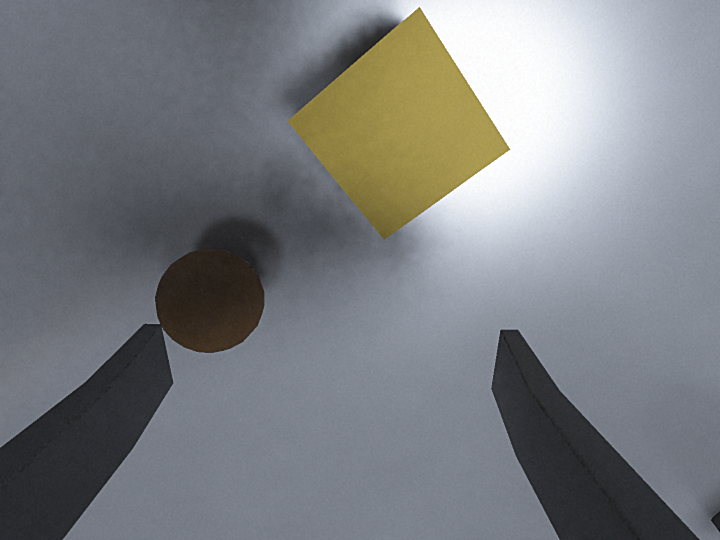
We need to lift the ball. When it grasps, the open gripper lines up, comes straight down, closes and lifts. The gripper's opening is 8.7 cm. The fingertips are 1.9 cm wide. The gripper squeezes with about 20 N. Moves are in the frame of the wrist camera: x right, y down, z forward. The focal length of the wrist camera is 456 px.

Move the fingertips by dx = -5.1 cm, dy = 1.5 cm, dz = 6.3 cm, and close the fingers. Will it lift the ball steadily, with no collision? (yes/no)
no

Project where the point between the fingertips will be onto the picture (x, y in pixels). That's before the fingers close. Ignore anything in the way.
(214, 364)

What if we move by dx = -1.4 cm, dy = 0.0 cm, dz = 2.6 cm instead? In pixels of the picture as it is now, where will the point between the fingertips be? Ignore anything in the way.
(292, 342)

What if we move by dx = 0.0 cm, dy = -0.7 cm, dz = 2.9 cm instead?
(336, 319)

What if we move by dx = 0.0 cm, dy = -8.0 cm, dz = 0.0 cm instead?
(330, 57)

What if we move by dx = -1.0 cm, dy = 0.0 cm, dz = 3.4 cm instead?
(308, 338)

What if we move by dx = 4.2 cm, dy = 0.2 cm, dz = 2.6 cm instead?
(467, 347)

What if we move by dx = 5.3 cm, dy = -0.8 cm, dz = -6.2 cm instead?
(710, 384)
